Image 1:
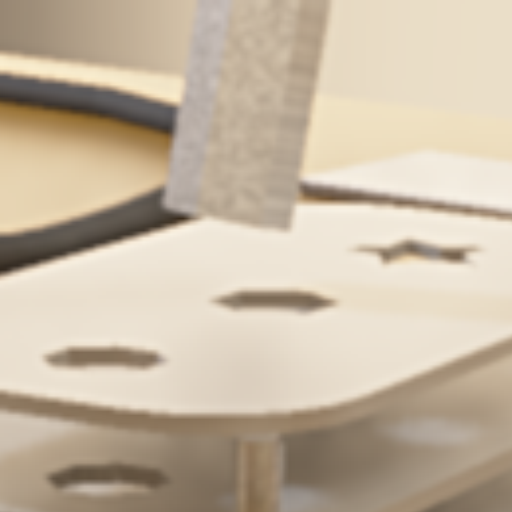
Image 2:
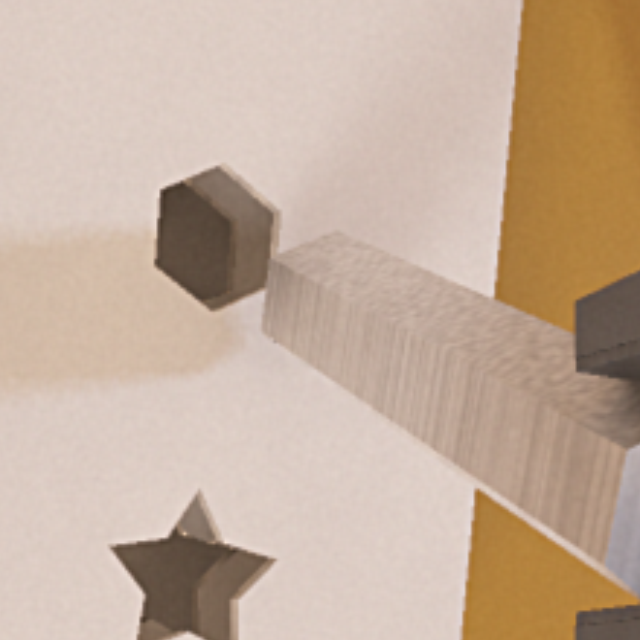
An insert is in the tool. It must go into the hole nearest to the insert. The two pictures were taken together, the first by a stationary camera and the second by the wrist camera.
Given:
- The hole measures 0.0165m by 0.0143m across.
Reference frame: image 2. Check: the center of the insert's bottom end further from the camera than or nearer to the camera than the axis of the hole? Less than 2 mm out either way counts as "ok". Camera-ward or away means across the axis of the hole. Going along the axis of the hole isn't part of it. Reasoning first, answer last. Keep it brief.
Image 2: tip at (325, 303), hole at (218, 238)
Image 1: tip at (227, 219), hole at (274, 301)
Let g be the gap along the axis, d the offset away from image 2's camera, and s the offset downward in image 2
s ≈ 8.6 mm
In image 2 it looks 9.9 mm out along the axis: 0.35 g + 0.94 d - 0.05 s = 9.9
In image 1 it looks 10.0 mm out along the axis: 0.98 g + 0.05 d + 0.2 s = 10.0
Solving: g = 8.0 mm, d = 8.0 mm
Final answer: further
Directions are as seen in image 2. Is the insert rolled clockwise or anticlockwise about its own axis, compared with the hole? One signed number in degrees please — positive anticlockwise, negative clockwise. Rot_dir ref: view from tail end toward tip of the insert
0
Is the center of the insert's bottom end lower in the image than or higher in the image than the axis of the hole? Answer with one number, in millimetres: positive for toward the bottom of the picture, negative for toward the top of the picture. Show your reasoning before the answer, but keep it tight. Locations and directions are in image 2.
Tip at (325, 303), hole at (218, 238)
Gap along the axis ≈ 8.1 mm
Pushed straight in, it lands at (298, 306)
Its miss has a component of 78.3 px toward the bottom of the picture
Scale that way ≈ 9.14 px/mm
Offset = 78.3 / 9.14 = 8.6 mm
Final answer: +8.6
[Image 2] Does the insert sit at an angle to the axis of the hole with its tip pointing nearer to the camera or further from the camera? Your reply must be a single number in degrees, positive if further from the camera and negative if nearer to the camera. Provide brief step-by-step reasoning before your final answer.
Tip at (325, 303)
50 mm back along its center line: (480, 391)
If it were straight, that would be at (544, 283)
The difference has a component of 71.7 px nearer to the camera
At about 9.87 px/mm, that's 71.7 / 9.87 = 7.3 mm
Its tail end leans asin(7.3 / 50) = 8° that way, so its tip points further from the camera
Final answer: +8
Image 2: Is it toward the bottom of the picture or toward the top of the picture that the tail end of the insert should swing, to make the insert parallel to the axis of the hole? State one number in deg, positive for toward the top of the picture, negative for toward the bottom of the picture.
+10
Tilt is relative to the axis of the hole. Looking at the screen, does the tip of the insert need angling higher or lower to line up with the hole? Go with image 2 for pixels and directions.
Lower
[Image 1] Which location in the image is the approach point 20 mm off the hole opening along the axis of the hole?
(273, 137)
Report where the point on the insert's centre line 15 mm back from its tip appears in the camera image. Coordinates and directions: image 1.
(248, 98)
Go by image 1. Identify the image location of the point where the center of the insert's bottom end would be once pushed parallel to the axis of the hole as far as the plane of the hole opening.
(228, 284)
